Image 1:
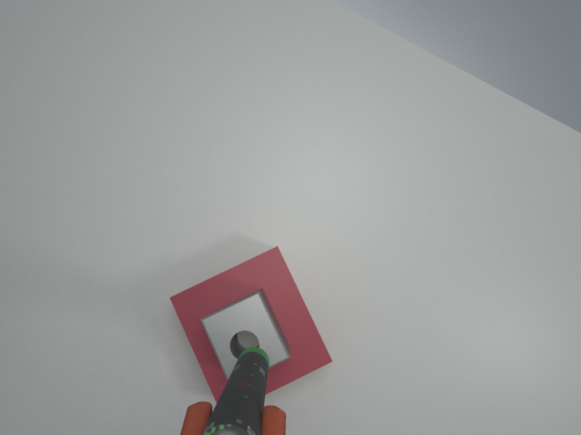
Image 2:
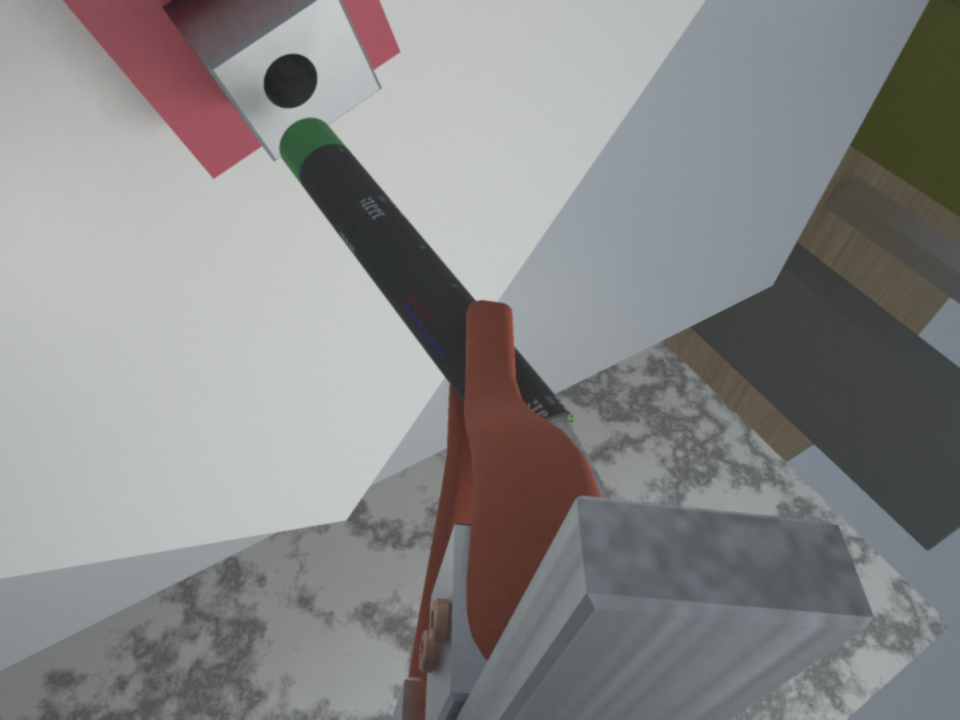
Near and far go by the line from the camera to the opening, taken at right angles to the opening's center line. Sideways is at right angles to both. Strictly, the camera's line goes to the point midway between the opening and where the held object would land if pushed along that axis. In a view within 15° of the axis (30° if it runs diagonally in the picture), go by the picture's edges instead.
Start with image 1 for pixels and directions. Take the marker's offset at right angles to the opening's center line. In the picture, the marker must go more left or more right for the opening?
More left
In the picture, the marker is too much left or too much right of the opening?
Too much right
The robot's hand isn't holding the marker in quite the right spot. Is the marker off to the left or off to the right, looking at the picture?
It's off to the right.
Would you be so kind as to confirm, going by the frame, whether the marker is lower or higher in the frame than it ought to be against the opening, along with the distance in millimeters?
Lower, 4.2 mm
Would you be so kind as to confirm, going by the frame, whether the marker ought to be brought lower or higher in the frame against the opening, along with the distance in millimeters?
Higher, 4.2 mm
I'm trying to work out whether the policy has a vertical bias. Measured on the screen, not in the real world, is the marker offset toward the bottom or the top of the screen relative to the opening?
Bottom
